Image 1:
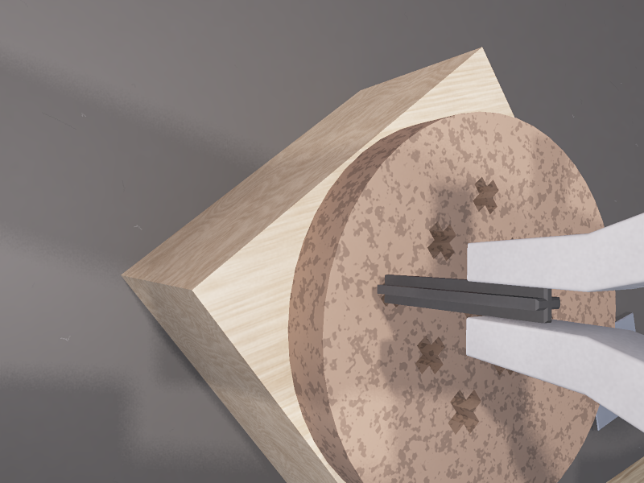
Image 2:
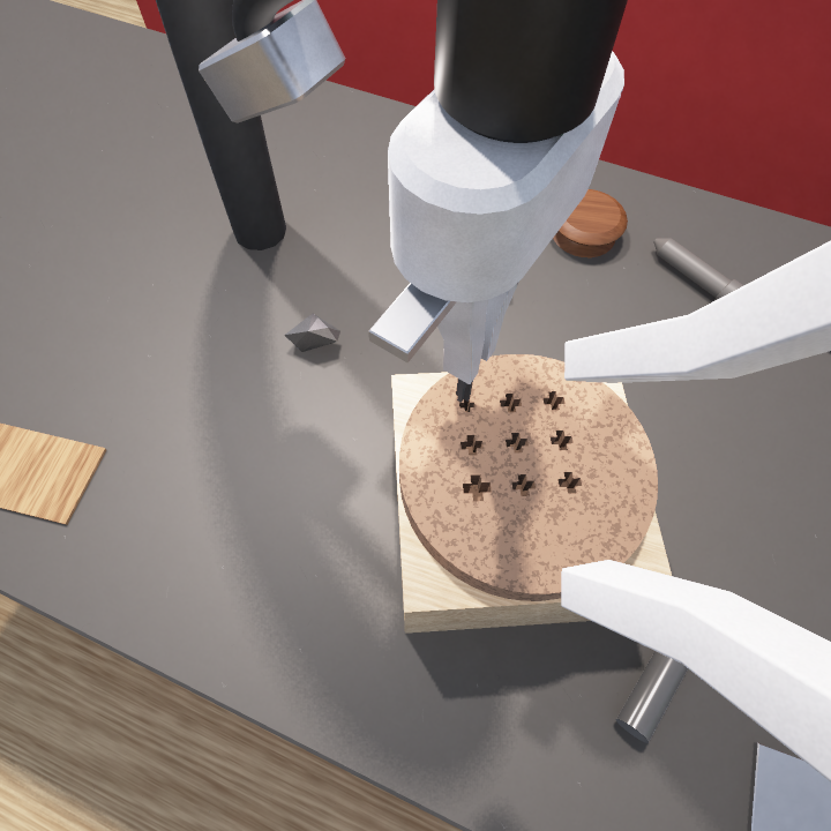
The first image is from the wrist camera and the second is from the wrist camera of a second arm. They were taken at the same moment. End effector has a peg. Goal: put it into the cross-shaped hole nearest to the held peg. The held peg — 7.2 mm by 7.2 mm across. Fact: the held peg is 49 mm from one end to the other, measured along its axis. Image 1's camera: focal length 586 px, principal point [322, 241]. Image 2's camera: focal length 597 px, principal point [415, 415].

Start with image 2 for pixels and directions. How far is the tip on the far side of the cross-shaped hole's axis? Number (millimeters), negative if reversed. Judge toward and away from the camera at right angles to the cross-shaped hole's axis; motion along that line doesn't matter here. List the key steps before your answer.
Image 2: tip at [462, 397], cross-shaped hole at [467, 405]
Image 1: tip at [386, 288], cross-shaped hole at [392, 292]
Let g be the gap along the axis, d the offset away from image 2's camera, and s the offset to the right in image 2
s ≈ -3.0 mm
In image 2 it looks 3.7 mm out along the axis: 0.48 g + 0.87 d + 0.01 s = 3.7
In image 1 it looks -1.6 mm out along the axis: 0.64 g - 0.39 d + 0.66 s = -1.6
Solving: g = 2.4 mm, d = 3.0 mm
Final answer: +3.0

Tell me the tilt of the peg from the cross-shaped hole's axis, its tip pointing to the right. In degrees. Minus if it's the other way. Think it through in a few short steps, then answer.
Tip at [462, 397]
10 mm back along its center line: [464, 387]
If it were straight, that would be at [464, 387]
The difference has a component of 0.1 px to the left
At about 2.0 px/mm, that's 0.1 / 2.0 = 0.0 mm
Its rear end leans asin(0.0 / 10) = 0° that way
Final answer: 0

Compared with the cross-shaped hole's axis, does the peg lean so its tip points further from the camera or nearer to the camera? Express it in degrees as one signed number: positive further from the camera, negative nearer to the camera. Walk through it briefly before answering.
Tip at [462, 397]
10 mm back along its center line: [464, 387]
If it were straight, that would be at [464, 387]
The difference has a component of 0.2 px further from the camera
At about 1.72 px/mm, that's 0.2 / 1.72 = 0.1 mm
Its rear end leans asin(0.1 / 10) = 1° that way, so its tip points nearer to the camera
Final answer: -1

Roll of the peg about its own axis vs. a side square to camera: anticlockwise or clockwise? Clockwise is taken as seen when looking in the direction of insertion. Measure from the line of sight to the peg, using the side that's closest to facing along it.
Clockwise
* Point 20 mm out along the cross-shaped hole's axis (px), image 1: [446, 299]
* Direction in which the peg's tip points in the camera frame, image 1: [-0.53, 0.01, 0.85]
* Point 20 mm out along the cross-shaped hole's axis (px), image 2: [470, 385]
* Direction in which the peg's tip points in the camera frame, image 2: [-0.01, 0.47, 0.88]
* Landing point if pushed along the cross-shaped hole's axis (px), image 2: [462, 399]
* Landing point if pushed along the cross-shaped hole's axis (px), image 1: [380, 287]

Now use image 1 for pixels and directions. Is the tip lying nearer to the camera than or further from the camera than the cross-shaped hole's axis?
Nearer

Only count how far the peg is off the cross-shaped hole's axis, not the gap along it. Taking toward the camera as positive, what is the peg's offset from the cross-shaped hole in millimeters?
4.1 mm
